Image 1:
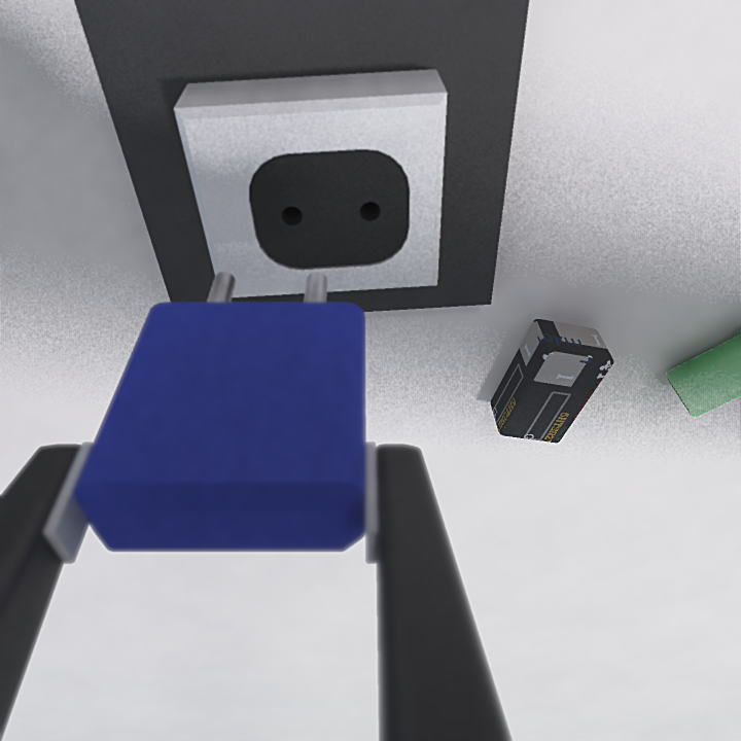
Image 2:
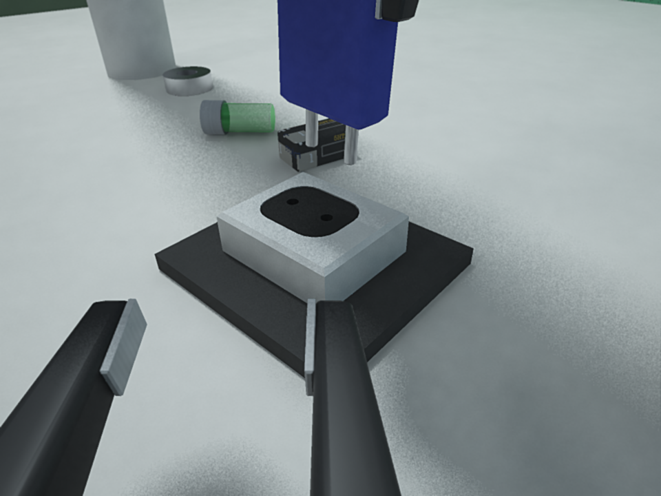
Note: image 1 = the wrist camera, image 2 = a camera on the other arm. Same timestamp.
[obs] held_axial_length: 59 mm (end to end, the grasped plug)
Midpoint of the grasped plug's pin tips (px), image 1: (271, 279)
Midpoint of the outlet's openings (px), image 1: (331, 213)
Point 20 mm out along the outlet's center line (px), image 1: (331, 257)
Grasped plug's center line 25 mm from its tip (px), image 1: (255, 361)
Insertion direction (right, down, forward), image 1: [-0.04, -0.67, 0.74]
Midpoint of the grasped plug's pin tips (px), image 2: (330, 153)
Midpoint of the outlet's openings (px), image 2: (309, 209)
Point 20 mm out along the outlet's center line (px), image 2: (306, 164)
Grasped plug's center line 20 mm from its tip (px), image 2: (332, 97)
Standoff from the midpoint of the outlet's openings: 28.0 mm
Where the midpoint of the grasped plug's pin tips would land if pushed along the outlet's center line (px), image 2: (331, 220)
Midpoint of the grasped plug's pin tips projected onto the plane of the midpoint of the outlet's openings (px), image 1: (279, 215)
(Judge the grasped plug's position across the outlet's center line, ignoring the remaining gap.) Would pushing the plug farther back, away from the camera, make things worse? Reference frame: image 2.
No
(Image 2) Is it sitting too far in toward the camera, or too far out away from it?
Too far in toward the camera
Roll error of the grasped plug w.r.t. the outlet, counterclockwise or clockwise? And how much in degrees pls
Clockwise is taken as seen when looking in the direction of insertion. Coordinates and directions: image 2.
Clockwise, 2 degrees
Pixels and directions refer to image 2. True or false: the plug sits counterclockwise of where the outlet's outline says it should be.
False.
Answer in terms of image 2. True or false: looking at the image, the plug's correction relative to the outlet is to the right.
False
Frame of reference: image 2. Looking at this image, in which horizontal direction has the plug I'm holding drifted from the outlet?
To the right.
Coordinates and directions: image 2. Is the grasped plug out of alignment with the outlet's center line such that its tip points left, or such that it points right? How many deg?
Left, 3 degrees
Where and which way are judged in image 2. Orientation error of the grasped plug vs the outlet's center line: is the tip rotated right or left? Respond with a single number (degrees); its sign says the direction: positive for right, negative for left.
-3
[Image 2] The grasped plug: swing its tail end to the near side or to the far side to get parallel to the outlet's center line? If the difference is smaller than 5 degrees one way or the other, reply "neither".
neither
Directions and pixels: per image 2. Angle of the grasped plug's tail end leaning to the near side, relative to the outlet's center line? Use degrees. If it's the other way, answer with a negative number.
1
